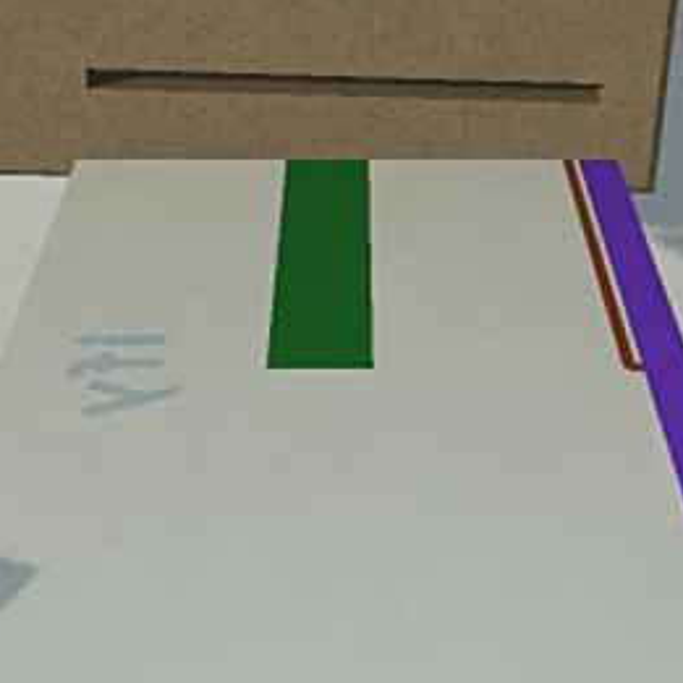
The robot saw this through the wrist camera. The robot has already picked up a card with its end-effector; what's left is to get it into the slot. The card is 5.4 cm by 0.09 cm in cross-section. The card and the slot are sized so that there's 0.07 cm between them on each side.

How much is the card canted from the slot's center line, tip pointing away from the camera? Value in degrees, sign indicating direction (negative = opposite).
0
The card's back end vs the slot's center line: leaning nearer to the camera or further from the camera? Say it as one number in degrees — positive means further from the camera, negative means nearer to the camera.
0
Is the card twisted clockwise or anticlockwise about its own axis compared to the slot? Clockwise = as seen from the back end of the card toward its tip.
Anticlockwise
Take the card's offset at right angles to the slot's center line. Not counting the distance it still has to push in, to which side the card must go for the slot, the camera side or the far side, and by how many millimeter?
To the camera side, 3 mm.
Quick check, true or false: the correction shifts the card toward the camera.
True
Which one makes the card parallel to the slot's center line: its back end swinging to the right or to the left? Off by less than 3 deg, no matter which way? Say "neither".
neither
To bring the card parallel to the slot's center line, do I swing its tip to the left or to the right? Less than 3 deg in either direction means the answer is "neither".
neither
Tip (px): (346, 163)
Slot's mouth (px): (344, 86)
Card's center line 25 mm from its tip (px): (345, 296)
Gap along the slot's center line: 13 mm
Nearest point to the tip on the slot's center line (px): (344, 138)
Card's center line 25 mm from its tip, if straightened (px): (345, 296)
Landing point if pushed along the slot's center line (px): (347, 109)
